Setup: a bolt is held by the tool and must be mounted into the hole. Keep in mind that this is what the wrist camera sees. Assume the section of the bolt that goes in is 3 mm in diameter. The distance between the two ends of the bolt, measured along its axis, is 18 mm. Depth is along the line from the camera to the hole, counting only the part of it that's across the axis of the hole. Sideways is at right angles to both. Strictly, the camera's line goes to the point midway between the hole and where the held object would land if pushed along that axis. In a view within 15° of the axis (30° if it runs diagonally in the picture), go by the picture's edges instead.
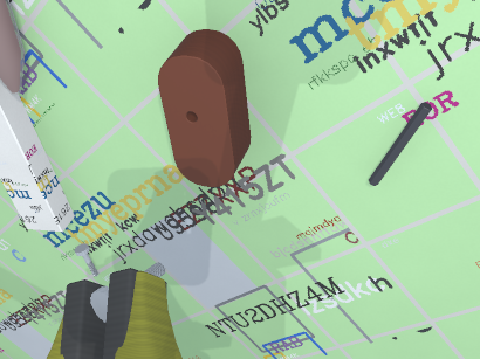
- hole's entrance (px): (191, 117)
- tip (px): (160, 268)
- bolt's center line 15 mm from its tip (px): (113, 300)
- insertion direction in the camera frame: [0.37, -0.73, 0.58]
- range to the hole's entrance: 20.8 cm
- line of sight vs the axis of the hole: 39 degrees
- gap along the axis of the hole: 82 mm
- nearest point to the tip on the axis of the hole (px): (68, 294)
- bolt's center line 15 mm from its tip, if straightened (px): (130, 319)
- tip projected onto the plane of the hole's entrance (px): (273, 76)
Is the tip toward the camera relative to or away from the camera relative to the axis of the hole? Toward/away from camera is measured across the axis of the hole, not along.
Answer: toward
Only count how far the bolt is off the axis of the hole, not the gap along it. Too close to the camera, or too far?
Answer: Too close.
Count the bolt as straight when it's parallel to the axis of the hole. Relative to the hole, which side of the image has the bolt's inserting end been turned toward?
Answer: Right
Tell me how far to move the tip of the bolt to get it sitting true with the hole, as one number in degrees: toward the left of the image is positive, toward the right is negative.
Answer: 18°
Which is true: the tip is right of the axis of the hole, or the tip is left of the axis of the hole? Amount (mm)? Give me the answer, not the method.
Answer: right, 14 mm
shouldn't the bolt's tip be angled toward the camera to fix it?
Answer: yes
